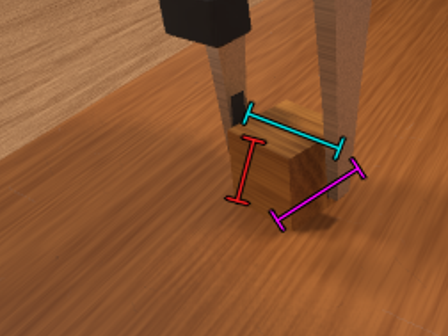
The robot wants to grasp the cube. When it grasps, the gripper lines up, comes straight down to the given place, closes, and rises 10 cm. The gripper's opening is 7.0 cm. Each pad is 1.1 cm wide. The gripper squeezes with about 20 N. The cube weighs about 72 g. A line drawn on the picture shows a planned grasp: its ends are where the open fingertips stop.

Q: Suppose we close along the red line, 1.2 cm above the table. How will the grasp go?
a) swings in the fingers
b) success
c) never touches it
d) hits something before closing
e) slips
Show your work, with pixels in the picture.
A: Open fingertips: [237, 200] and [253, 139]
Way in: clear.
The fingers overlap it by 3.8 cm from their tips.
They meet a corner or a slope.
That's too steep for friction to hold.
Answer: e
